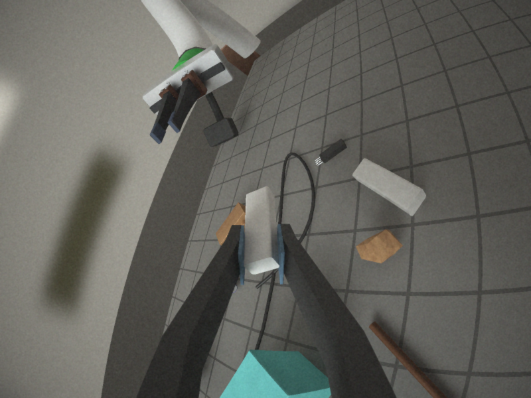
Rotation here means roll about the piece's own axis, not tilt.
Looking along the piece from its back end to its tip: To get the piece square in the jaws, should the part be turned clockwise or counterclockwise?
Clockwise
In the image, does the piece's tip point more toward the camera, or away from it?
Away
